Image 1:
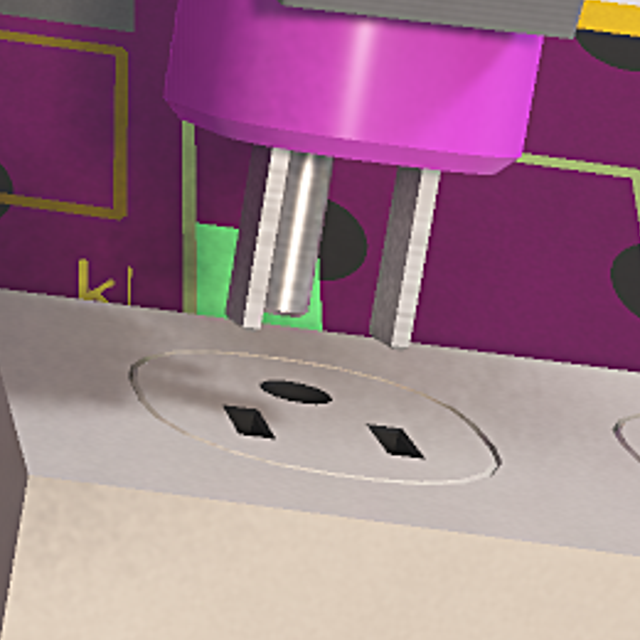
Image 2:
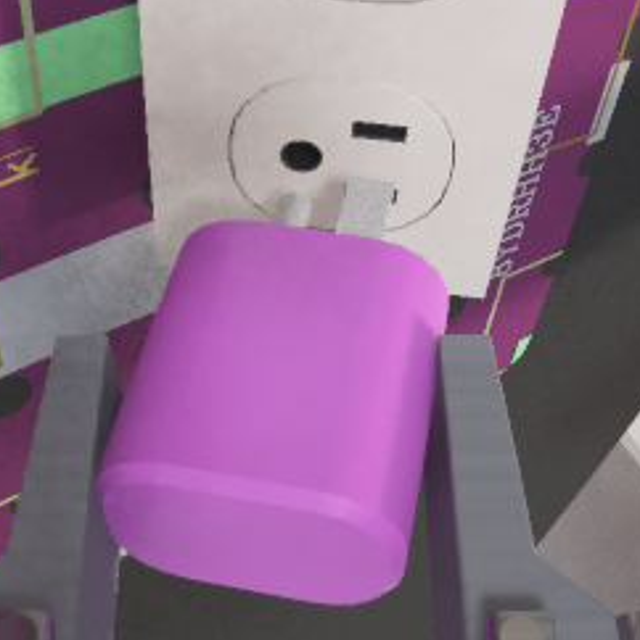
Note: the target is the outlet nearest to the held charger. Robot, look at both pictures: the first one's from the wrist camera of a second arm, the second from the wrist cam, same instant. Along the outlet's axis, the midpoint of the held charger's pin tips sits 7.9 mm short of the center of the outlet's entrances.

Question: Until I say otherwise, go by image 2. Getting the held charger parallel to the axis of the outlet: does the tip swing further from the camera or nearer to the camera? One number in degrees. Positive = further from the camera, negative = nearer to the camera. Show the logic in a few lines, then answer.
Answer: If it were straight, the held charger would be seen about 44° from end-on
It's seen about 44° from end-on
Its tail end leans 44 - 44 = 0°
Final answer: 0
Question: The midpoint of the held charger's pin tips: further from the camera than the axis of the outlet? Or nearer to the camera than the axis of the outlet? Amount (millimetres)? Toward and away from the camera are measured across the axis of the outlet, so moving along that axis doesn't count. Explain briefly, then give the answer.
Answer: Image 2: tip at (335, 208), outlet at (340, 160)
Image 1: tip at (298, 324), outlet at (309, 412)
Let g be the gap along the axis, d the offset away from image 2's camera, and s the offset to the right in image 2
s ≈ -0.1 mm
In image 2 it looks 7.1 mm out along the axis: 0.66 g + 0.75 d = 7.1
In image 1 it looks 7.4 mm out along the axis: 0.96 g - 0.07 d - 0.27 s = 7.4
Solving: g = 7.9 mm, d = 2.5 mm
Final answer: 2.5 mm further
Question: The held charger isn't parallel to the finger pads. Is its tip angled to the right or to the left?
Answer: right
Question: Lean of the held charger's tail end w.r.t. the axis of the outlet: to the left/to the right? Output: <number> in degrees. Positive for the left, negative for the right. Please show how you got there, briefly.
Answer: Tip at (335, 208)
50 mm back along its center line: (257, 499)
If it were straight, that would be at (306, 507)
The difference has a component of 49.2 px to the left
At about 8.54 px/mm, that's 49.2 / 8.54 = 5.8 mm
Its tail end leans asin(5.8 / 50) = 7° that way, so its tip points to the right
Final answer: +7
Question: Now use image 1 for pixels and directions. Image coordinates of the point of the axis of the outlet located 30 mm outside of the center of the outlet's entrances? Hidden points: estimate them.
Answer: (376, 81)
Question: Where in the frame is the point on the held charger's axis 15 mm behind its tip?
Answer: (327, 155)
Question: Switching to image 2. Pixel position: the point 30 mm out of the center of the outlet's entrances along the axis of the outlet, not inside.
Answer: (326, 312)
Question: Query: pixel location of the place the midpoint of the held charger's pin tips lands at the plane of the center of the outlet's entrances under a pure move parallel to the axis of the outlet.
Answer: (338, 172)
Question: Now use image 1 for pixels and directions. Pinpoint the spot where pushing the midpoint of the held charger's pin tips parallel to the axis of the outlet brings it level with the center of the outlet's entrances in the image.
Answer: (281, 408)
